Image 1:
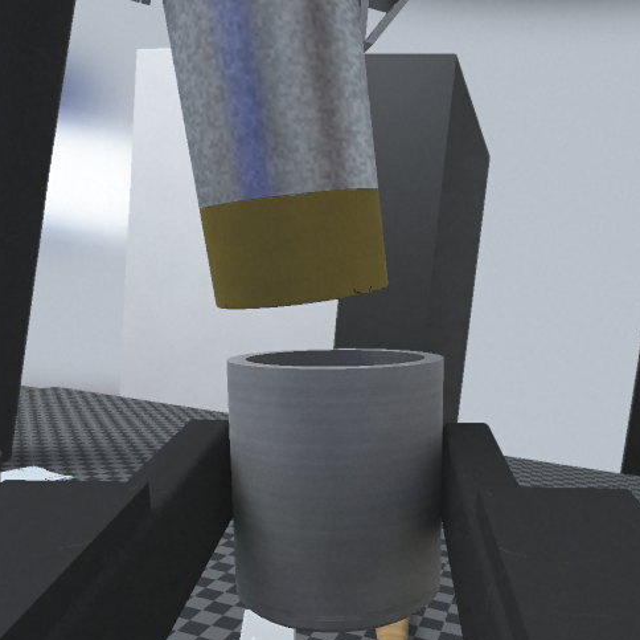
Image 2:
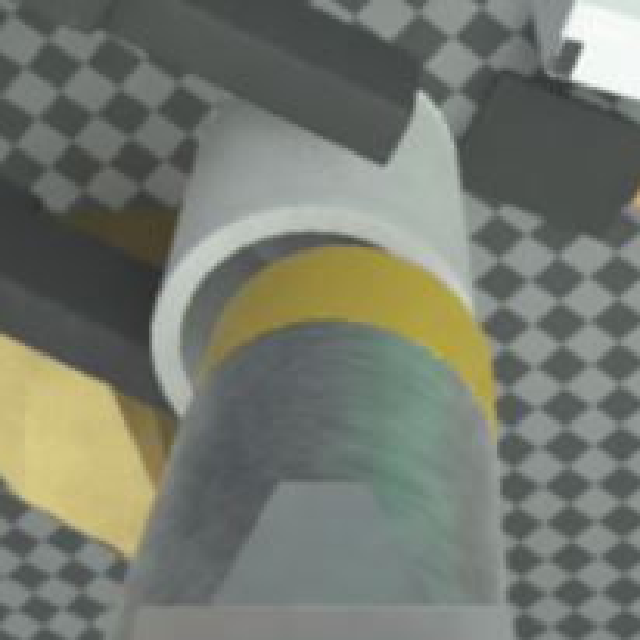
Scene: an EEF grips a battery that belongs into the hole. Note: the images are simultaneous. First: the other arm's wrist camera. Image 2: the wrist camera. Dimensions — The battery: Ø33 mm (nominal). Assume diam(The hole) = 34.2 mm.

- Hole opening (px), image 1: (335, 357)
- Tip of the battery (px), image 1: (303, 295)
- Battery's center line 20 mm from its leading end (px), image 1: (288, 186)
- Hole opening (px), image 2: (314, 348)
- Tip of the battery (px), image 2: (349, 376)
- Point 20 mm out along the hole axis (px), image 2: (307, 460)
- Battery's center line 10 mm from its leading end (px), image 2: (342, 424)
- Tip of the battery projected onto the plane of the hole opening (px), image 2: (350, 316)
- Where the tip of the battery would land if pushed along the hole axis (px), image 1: (304, 356)

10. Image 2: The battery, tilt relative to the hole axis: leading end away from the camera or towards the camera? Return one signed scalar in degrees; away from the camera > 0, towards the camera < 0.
8

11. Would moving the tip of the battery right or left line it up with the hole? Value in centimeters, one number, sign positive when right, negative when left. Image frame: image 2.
-0.4

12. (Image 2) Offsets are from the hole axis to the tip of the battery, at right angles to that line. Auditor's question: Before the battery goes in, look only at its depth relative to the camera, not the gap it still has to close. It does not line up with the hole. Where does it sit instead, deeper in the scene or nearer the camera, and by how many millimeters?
Nearer the camera, 5 mm

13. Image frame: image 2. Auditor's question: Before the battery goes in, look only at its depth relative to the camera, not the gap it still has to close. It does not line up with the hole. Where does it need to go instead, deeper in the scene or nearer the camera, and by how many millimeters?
Deeper in the scene, 5 mm

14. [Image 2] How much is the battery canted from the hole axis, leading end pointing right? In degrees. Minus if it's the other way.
4

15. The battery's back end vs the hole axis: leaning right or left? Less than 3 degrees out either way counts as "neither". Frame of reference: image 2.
Left

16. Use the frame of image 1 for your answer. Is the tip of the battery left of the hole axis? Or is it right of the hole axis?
Left

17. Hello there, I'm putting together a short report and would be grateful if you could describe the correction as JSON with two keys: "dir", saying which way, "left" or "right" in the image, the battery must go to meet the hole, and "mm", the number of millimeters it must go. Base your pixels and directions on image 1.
{"dir": "right", "mm": 6}
